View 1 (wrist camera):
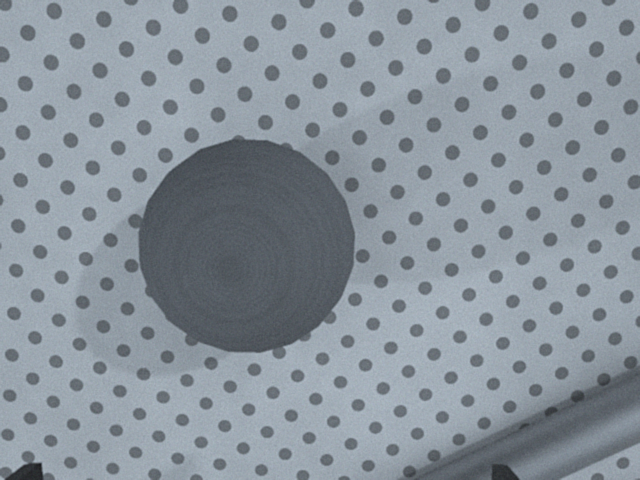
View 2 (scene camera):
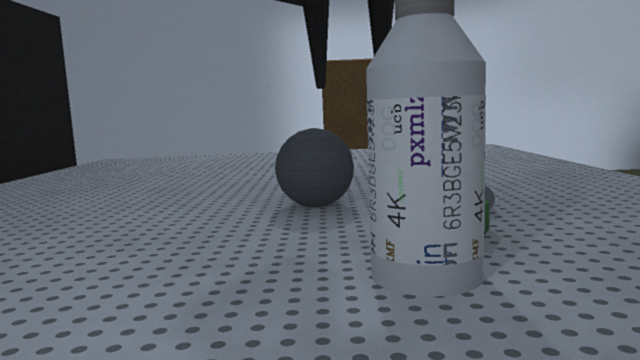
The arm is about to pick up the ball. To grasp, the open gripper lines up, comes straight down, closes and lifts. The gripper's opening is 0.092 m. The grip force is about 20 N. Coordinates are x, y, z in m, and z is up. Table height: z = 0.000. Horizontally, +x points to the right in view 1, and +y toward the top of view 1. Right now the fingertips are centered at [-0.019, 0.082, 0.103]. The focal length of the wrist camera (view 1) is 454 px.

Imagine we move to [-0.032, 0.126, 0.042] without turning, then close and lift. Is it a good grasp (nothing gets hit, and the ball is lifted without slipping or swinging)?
Yes.

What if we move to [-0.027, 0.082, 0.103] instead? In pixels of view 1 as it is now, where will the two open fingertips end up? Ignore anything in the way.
[5, 475] and [454, 477]
